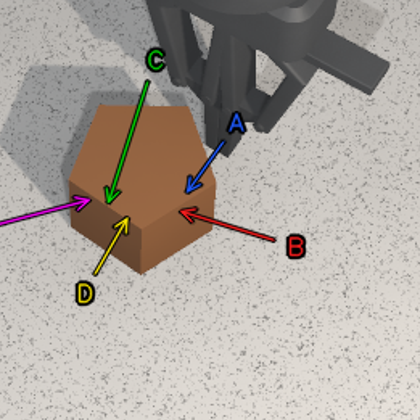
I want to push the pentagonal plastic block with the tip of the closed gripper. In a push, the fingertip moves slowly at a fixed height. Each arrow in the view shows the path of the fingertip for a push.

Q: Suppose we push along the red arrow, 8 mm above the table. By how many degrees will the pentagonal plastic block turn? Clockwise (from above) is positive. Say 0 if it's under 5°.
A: 0
